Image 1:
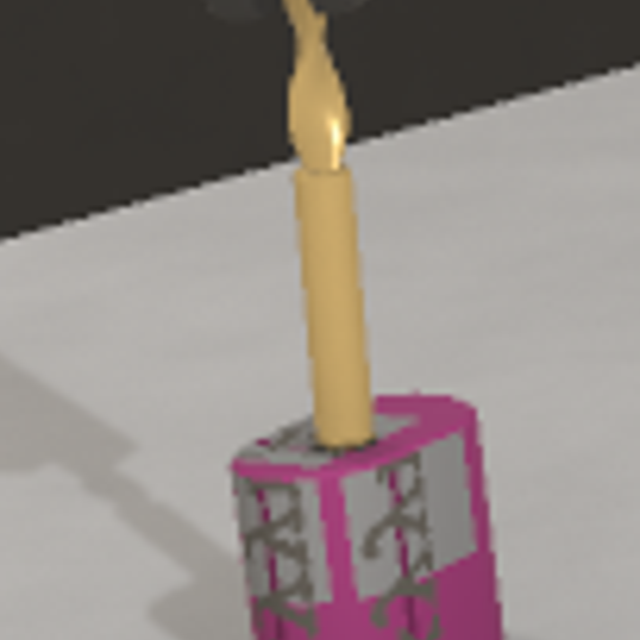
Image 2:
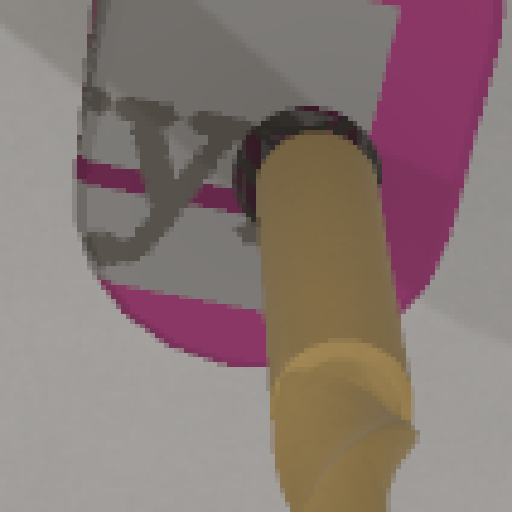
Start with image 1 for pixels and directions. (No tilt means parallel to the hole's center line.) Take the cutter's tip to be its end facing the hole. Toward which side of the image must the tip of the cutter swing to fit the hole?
Right

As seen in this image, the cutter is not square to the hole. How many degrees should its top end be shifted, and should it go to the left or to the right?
2 degrees, to the left

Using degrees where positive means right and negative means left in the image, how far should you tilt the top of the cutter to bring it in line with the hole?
-2°

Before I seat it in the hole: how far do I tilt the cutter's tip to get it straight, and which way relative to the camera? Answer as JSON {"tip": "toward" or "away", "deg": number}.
{"tip": "away", "deg": 3}

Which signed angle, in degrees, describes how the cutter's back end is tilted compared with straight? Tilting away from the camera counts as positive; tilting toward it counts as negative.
+3°

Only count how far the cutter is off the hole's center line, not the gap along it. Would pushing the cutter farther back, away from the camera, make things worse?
No

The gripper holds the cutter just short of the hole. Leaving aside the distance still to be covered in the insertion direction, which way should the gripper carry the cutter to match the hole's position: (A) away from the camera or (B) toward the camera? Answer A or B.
A
